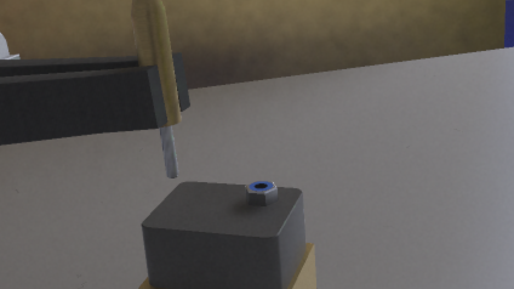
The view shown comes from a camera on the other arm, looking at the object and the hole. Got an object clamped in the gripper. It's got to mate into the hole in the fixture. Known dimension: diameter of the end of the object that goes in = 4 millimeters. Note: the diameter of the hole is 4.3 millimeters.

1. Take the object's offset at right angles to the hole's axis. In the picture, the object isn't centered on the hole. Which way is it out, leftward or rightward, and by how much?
Leftward, 27.2 mm
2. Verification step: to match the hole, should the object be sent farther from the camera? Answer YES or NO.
NO
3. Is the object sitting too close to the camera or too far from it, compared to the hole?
Too far
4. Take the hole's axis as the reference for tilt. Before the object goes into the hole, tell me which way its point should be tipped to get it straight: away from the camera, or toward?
Away
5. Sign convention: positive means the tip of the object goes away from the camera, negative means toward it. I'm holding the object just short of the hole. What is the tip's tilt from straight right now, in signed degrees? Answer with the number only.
-3
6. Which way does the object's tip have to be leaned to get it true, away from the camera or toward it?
Away
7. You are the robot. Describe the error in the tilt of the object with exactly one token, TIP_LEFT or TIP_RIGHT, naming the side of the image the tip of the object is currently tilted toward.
TIP_RIGHT
